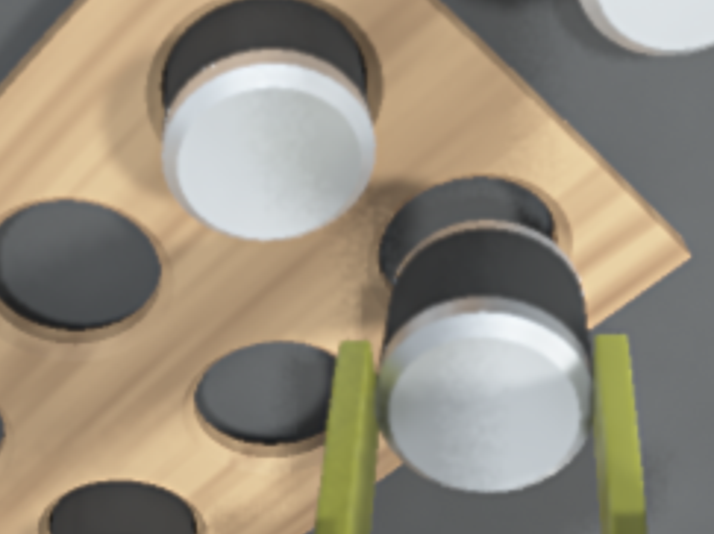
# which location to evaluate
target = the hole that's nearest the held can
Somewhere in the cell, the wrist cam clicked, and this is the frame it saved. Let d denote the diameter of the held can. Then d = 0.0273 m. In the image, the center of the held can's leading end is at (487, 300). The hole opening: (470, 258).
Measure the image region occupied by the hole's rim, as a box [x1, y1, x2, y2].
[379, 184, 560, 326]

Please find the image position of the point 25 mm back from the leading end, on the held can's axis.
(484, 403)

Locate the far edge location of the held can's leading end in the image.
(503, 367)

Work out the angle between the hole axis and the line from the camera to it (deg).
41°

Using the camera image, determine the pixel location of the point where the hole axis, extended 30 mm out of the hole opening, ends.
(508, 394)

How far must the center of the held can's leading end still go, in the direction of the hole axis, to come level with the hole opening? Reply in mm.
19 mm

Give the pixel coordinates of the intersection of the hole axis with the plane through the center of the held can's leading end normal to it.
(492, 339)

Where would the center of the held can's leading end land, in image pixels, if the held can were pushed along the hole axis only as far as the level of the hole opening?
(465, 220)

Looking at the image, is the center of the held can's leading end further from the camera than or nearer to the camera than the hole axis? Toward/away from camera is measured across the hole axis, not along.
Nearer

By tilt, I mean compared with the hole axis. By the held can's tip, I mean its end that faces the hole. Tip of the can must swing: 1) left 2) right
1

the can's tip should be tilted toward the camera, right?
yes

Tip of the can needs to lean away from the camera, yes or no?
No

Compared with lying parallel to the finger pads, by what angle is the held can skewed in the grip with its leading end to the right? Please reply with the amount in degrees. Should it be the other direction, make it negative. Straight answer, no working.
0
